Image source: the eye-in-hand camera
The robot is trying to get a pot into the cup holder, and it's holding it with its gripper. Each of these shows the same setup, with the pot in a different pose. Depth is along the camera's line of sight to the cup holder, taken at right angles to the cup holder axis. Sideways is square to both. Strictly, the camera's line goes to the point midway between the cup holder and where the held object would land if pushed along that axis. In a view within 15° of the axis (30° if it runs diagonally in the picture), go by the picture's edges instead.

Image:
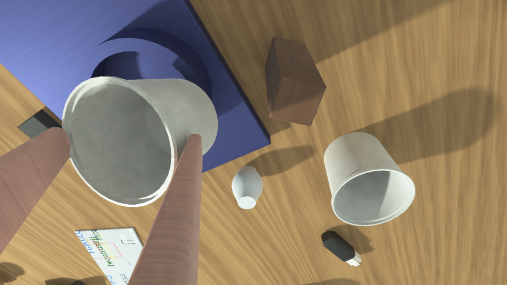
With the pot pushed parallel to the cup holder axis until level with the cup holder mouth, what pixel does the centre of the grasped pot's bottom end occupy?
[184, 110]

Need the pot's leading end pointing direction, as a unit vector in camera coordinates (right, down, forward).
[0.30, -0.28, 0.91]

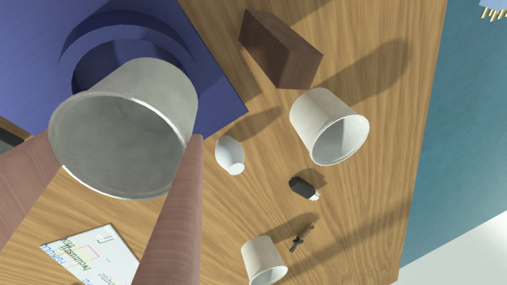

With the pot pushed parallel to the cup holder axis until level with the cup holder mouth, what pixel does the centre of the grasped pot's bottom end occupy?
[153, 90]

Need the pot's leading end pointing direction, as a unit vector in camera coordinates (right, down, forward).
[0.00, -0.58, 0.82]

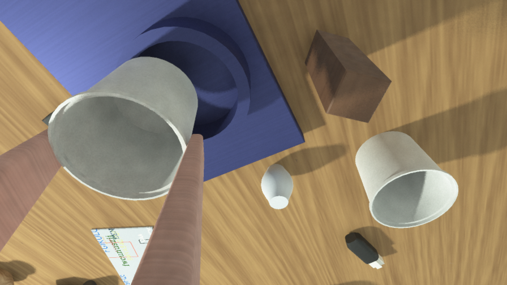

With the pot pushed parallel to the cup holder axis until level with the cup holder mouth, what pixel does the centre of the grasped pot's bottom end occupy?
[157, 95]

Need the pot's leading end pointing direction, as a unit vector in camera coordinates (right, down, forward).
[0.00, -0.58, 0.81]
